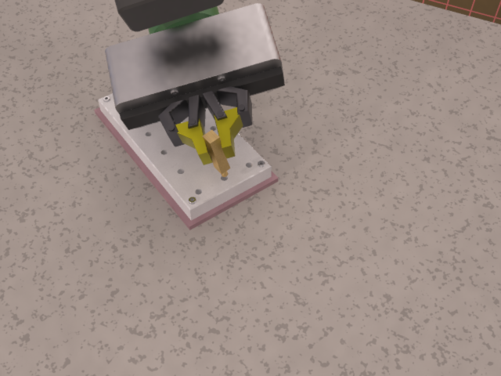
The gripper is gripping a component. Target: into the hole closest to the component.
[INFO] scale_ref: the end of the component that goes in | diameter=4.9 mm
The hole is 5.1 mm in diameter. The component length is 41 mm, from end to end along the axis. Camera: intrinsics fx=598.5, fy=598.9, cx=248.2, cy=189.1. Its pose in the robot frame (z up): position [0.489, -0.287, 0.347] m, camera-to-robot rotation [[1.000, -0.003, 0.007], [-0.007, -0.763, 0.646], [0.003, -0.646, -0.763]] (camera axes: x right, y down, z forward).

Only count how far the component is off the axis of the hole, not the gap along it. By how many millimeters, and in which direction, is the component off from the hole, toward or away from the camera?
3 mm toward the camera
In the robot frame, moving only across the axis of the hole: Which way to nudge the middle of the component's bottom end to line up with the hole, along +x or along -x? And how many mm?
-x, 1 mm
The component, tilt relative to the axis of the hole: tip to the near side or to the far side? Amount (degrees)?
Far side, 2°
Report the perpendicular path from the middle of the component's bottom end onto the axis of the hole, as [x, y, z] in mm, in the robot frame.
[-0.7, 3.3, 0.0]
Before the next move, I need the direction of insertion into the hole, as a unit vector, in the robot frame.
[0.00, 0.00, -1.00]
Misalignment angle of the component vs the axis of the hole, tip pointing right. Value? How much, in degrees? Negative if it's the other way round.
12
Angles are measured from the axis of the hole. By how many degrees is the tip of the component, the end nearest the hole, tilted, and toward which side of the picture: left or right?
12° to the right
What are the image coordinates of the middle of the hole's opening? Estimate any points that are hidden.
(224, 178)
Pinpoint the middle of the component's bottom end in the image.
(224, 174)
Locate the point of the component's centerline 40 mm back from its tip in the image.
(211, 137)
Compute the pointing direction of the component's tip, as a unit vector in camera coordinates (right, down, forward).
[0.20, 0.60, 0.78]
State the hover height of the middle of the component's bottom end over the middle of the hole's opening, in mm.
8 mm
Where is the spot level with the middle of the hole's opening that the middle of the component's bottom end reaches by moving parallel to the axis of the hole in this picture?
(225, 181)
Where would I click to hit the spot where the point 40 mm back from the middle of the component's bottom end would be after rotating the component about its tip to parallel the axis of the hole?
(223, 134)
